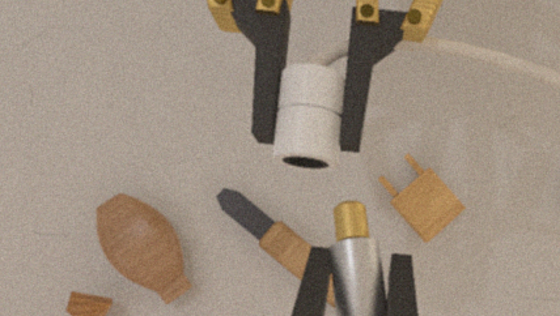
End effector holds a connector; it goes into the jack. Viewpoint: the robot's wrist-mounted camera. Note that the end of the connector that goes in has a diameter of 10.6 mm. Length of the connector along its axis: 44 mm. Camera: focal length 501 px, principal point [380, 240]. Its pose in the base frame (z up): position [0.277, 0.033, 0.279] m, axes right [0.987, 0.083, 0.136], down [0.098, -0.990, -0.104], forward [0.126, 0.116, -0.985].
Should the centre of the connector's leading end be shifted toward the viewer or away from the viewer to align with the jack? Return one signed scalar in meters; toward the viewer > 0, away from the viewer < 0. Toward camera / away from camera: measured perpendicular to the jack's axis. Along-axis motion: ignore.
0.0003
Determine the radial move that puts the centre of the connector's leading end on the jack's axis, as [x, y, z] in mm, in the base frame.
[-15.1, 0.0, 0.2]
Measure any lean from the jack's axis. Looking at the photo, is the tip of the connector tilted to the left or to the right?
To the left.
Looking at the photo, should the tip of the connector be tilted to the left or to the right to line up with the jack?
To the right.
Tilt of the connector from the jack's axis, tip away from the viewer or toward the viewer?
Away
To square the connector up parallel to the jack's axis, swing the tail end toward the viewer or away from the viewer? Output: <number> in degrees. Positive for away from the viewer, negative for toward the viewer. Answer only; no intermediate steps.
12
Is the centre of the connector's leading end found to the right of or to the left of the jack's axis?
Right
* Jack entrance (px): [305, 162]
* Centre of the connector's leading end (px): [348, 204]
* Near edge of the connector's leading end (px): [349, 200]
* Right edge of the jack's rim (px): [323, 164]
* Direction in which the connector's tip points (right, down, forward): [-0.13, -0.95, 0.28]
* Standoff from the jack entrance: 0.0120 m
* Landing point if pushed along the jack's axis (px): [352, 168]
